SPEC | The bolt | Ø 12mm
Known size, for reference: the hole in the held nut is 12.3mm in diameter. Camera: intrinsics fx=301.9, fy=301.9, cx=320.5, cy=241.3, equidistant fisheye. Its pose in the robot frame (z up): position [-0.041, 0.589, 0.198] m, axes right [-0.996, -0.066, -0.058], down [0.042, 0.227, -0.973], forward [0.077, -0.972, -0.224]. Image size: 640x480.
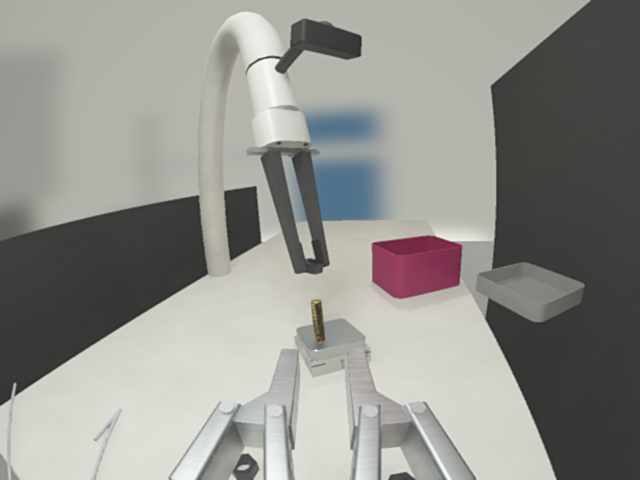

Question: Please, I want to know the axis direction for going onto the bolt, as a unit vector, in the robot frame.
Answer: [-0.03, 0.08, -1.00]
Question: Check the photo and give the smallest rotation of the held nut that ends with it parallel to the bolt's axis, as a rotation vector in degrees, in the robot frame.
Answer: [5, 13, 1]
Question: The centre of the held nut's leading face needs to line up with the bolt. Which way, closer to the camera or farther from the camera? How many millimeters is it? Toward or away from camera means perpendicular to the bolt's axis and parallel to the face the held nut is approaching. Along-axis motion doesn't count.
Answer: Unclear from this view: probably between 15.0 mm closer and 2.0 mm closer. A closer look or another angle would help.
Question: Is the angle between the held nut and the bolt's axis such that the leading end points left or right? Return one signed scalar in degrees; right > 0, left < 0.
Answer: -13
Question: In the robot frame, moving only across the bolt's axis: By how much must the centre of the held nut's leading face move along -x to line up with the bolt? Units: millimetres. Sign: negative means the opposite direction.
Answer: +1.9
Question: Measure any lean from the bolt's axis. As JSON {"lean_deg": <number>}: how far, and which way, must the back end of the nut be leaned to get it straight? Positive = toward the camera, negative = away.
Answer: {"lean_deg": -6}
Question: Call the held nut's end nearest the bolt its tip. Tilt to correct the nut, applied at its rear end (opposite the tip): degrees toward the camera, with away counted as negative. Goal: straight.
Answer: -6°
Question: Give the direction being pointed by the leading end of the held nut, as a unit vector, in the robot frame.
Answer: [0.19, 0.00, -0.98]
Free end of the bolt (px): (316,300)
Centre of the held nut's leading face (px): (311,270)
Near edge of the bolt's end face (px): (316,302)
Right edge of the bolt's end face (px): (321,300)
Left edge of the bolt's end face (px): (310,301)
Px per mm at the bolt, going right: 1.0
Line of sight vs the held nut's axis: 71°
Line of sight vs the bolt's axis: 71°
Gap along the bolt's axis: 30.3 mm
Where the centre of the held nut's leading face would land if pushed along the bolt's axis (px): (314,299)
